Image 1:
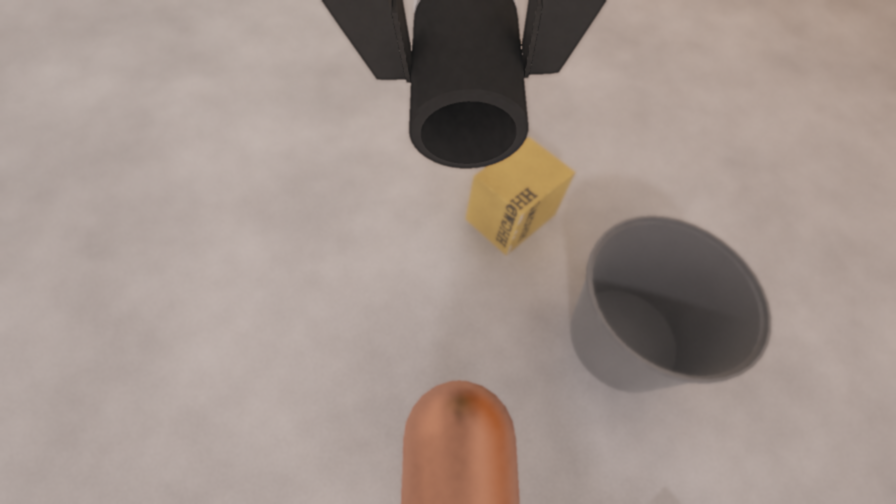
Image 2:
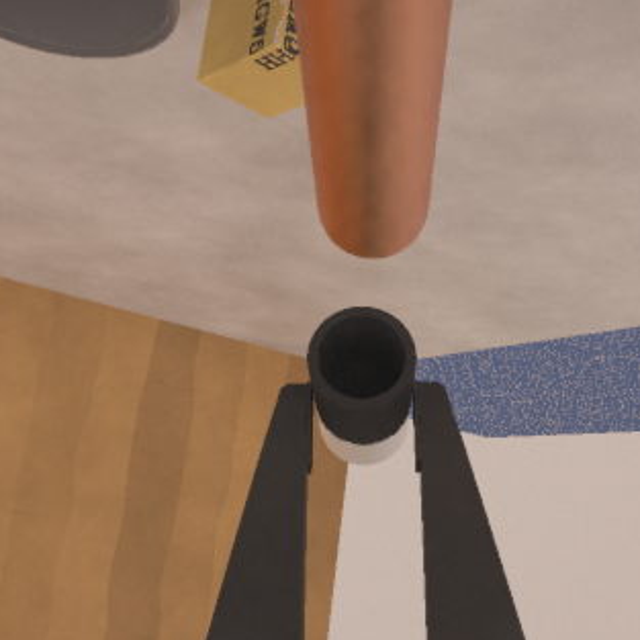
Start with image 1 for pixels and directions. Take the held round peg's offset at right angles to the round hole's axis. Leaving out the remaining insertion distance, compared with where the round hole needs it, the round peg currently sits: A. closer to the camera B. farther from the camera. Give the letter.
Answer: B
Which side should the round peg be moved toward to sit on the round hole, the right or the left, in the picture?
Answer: right
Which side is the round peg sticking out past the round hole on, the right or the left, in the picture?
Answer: left
